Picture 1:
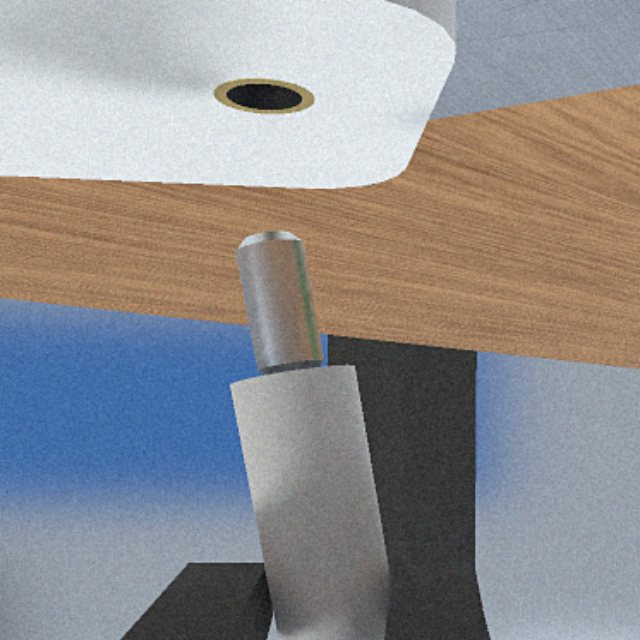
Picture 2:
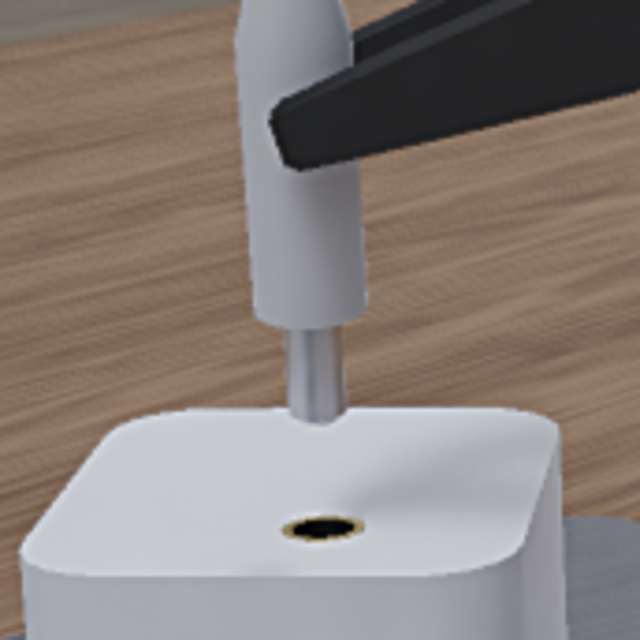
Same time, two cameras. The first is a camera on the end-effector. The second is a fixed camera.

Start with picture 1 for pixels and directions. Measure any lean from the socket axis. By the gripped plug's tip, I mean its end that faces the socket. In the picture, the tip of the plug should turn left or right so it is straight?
right
